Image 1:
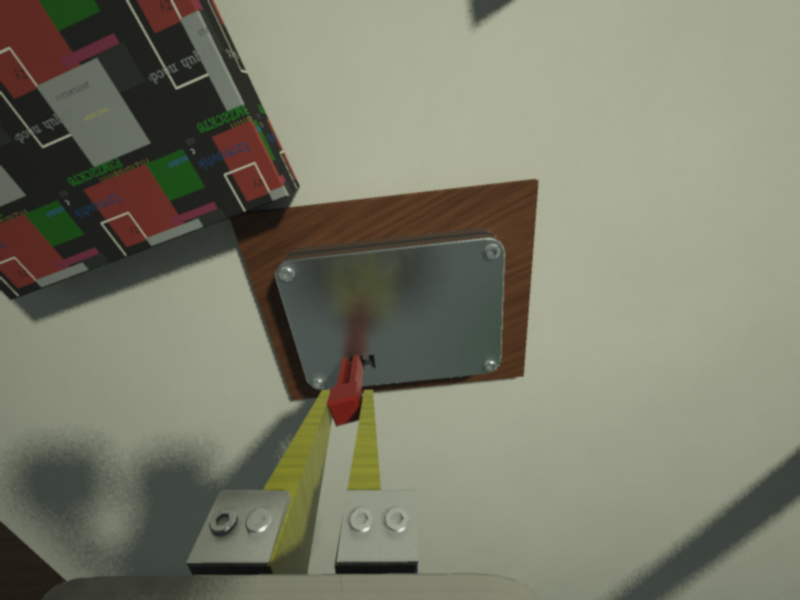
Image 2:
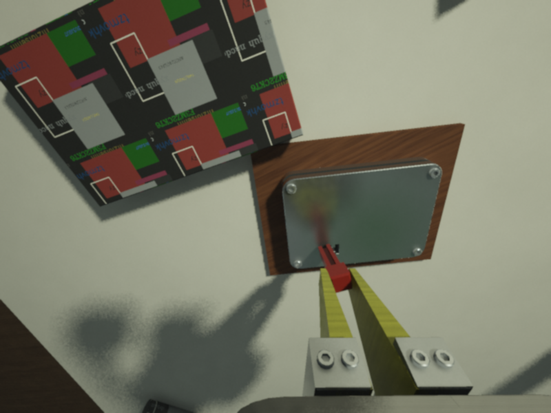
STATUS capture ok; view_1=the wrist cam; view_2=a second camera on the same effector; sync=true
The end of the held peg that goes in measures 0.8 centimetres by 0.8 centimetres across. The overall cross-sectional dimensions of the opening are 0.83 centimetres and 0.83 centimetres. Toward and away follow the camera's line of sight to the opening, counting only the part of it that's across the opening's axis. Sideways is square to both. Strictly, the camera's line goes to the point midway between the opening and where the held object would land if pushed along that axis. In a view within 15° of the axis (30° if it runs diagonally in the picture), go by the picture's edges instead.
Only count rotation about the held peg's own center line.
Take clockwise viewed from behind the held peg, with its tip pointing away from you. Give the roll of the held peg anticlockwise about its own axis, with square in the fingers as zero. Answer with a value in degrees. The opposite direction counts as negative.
+16
